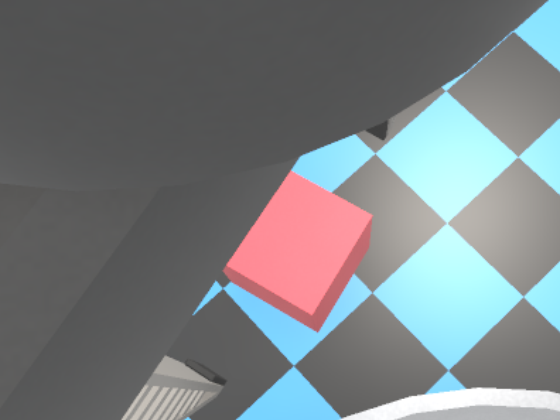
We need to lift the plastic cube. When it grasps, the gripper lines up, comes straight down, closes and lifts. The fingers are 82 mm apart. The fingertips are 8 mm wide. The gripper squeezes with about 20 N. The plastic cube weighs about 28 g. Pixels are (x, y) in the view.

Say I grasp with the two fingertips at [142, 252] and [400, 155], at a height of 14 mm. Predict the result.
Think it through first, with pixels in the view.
Way in: clear.
The fingers overlap it by 18 mm from their tips.
They meet a corner or a slope.
That's too steep for friction to hold.
Answer: It slips out as the fingers close.
